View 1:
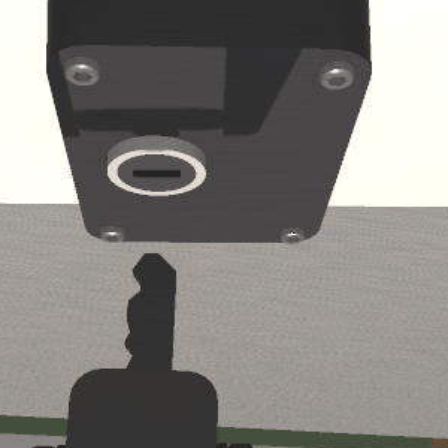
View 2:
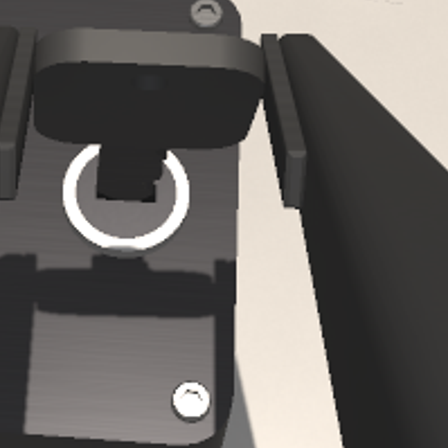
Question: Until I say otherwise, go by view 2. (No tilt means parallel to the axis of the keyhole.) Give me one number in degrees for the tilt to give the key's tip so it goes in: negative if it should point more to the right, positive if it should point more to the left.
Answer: -2.5°
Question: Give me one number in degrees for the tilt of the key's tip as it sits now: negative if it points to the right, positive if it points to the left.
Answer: +2.5°
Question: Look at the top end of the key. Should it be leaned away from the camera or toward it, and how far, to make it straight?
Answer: Away from the camera, 6.5 degrees
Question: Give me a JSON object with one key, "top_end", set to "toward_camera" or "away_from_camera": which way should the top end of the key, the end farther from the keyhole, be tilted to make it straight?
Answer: {"top_end": "away_from_camera"}
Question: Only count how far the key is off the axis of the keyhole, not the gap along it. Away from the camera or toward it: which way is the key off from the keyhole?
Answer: toward
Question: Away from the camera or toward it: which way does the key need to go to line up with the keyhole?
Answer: away
